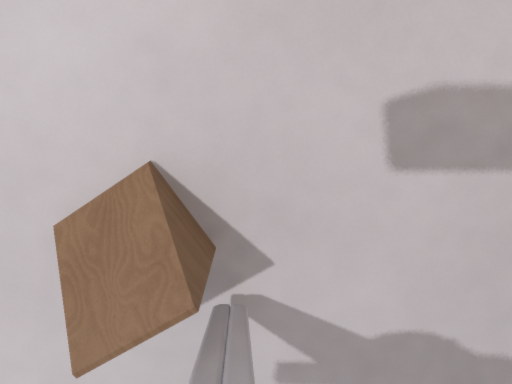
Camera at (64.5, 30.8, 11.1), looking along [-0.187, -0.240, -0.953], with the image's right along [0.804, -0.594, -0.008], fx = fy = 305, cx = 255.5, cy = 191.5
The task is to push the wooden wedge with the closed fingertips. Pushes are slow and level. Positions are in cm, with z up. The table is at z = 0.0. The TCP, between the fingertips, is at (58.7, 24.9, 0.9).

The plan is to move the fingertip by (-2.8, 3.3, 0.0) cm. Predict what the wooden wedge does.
It slides, and turns clockwise by about 25° (seen from above).
